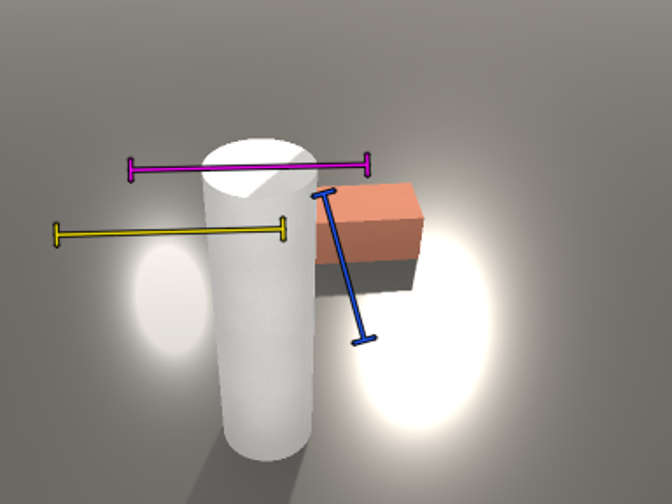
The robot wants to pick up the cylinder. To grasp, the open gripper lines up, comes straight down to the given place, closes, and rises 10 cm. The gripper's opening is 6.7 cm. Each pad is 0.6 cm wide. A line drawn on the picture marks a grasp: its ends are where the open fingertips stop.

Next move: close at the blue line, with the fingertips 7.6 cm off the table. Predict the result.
A finger catches its edge, and pushes it aside.
